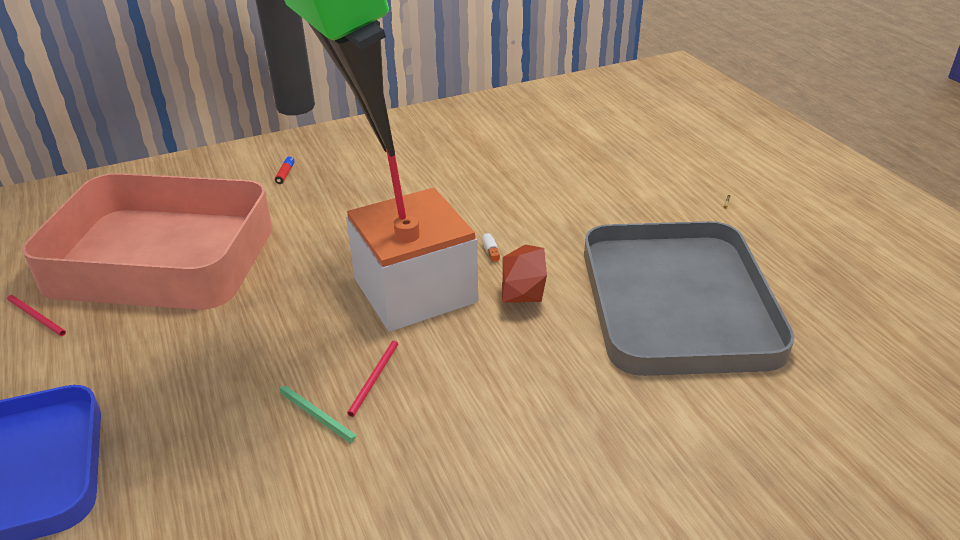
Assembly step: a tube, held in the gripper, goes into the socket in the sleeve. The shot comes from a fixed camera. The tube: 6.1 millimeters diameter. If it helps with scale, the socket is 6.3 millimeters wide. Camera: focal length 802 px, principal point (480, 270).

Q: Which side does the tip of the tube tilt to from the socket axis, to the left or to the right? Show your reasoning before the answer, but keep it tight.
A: Tip at (402, 217)
50 mm back along its center line: (393, 168)
If it were straight, that would be at (398, 163)
The difference has a component of 4.7 px to the left
At about 1.28 px/mm, that's 4.7 / 1.28 = 3.7 mm
Its tail end leans asin(3.7 / 50) = 4° that way, so its tip points to the right
Final answer: right

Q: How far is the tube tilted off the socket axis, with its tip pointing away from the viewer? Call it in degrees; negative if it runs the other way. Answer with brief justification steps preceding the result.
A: Tip at (402, 217)
50 mm back along its center line: (393, 168)
If it were straight, that would be at (398, 163)
The difference has a component of 3.9 px toward the viewer
At about 0.63 px/mm, that's 3.9 / 0.63 = 6.2 mm
Its tail end leans asin(6.2 / 50) = 7° that way, so its tip points away from the viewer
Final answer: +7

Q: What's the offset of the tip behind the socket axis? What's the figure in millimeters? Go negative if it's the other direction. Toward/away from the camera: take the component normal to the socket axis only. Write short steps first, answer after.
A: Tip at (402, 217), socket at (406, 221)
Gap along the axis ≈ 0.6 mm
Pushed straight in, it lands at (402, 217)
Its miss has a component of 4.3 px away from the viewer
Scale that way ≈ 0.67 px/mm
Offset = 4.3 / 0.67 = 6.4 mm
Final answer: +6.4

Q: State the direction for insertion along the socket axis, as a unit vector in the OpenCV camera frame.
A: [0.01, 0.80, 0.60]

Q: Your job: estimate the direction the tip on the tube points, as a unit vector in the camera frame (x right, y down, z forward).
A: [0.07, 0.71, 0.70]

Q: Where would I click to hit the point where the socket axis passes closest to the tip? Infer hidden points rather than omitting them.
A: (406, 221)
